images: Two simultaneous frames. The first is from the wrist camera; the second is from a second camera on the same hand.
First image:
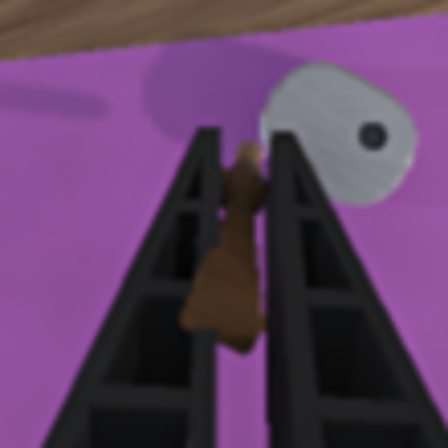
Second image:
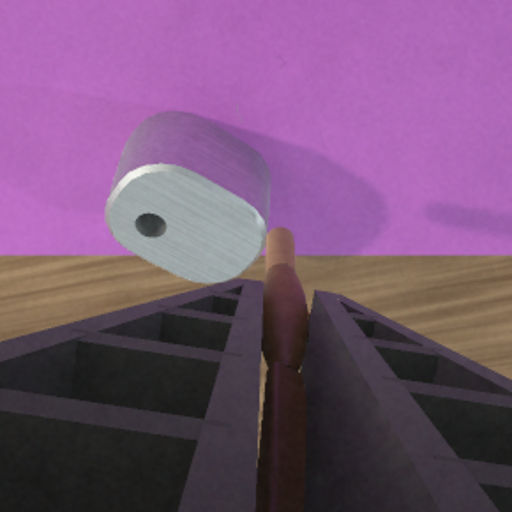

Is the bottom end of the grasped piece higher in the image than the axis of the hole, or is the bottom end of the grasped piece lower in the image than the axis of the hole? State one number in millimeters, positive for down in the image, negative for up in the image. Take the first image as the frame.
3.0

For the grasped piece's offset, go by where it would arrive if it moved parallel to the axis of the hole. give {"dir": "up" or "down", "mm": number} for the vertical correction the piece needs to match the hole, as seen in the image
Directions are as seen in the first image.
{"dir": "up", "mm": 3.0}

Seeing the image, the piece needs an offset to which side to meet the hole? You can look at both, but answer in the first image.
The right

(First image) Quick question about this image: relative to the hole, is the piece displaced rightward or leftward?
It's displaced leftward.

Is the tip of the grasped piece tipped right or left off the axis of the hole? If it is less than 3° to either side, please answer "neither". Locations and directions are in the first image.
neither

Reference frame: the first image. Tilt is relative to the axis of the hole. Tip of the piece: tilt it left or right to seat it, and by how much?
Left by 2°

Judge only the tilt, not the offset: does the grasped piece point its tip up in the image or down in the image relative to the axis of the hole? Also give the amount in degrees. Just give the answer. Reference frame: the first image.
Up, 12°

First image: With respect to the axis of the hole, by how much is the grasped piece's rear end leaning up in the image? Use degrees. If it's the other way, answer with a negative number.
-12
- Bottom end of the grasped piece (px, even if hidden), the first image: x=248, y=151
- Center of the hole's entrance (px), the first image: x=372, y=136
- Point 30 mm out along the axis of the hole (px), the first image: x=392, y=140
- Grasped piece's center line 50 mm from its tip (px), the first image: x=236, y=232
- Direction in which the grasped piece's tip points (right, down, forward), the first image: [0.08, -0.16, 0.98]
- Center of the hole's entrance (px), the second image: x=150, y=225
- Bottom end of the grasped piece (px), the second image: x=279, y=237
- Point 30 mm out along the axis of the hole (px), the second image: x=124, y=338
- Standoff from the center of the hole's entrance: 4.0 mm
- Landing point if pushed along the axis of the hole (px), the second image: x=280, y=224
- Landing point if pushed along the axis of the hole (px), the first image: x=248, y=151

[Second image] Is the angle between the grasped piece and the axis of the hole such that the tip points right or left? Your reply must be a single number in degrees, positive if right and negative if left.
-1

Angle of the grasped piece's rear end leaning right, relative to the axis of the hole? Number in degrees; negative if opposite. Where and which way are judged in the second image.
1
